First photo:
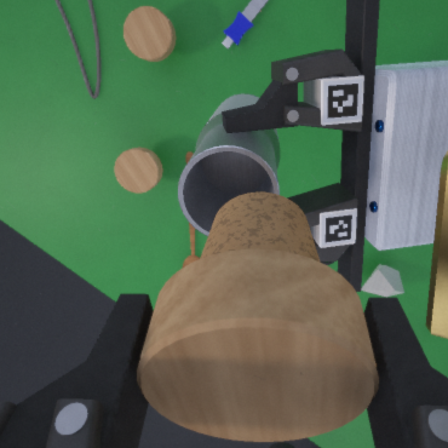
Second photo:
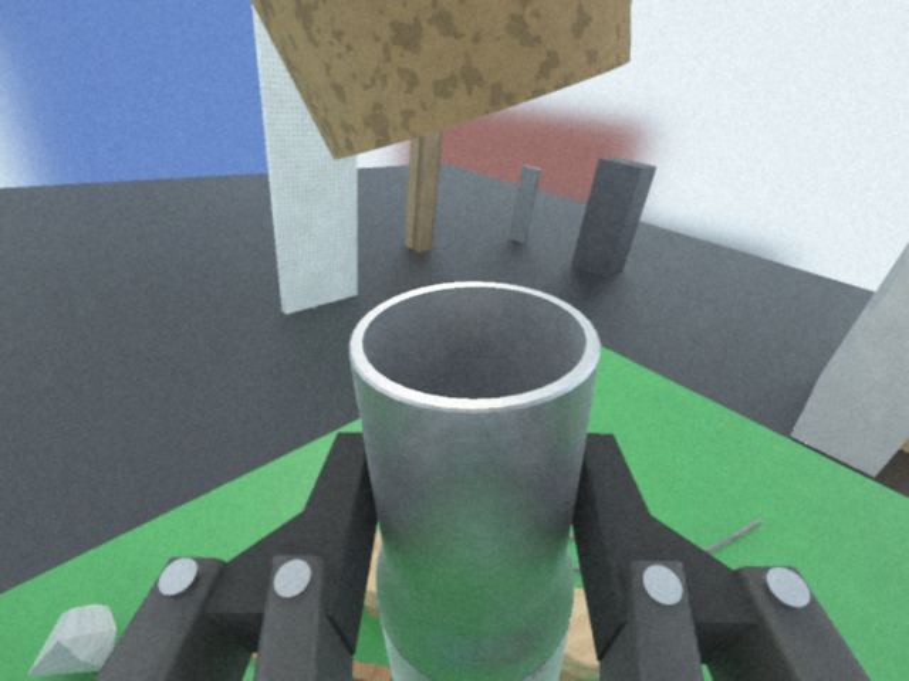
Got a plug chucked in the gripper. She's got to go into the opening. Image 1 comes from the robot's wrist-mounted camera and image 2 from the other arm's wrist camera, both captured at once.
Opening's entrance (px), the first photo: [228, 196]
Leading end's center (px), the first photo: [260, 231]
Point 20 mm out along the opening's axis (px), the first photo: [223, 219]
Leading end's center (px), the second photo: [473, 111]
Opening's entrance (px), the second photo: [473, 330]
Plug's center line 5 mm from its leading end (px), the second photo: [458, 49]
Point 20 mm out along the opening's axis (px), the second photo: [472, 191]
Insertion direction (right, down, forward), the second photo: [0.03, 0.86, 0.51]
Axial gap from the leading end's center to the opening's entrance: 30 mm
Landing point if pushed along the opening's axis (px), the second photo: [474, 375]
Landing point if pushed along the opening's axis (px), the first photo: [260, 194]
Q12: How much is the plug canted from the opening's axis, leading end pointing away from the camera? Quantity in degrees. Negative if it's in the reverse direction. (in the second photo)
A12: -1.7
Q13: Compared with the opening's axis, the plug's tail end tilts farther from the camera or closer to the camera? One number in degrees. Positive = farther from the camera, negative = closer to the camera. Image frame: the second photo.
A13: 1.7
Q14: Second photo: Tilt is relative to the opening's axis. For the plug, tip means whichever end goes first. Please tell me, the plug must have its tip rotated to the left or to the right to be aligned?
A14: To the left.
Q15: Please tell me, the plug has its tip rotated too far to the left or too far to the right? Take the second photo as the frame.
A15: Too far to the right.
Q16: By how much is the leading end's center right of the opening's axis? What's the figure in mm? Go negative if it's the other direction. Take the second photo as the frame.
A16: 0
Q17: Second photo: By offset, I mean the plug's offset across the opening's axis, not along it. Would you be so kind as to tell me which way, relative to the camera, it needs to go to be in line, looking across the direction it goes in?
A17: Away from the camera
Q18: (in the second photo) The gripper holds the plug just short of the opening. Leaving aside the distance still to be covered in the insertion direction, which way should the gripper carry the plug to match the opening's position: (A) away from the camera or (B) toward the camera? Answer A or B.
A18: A
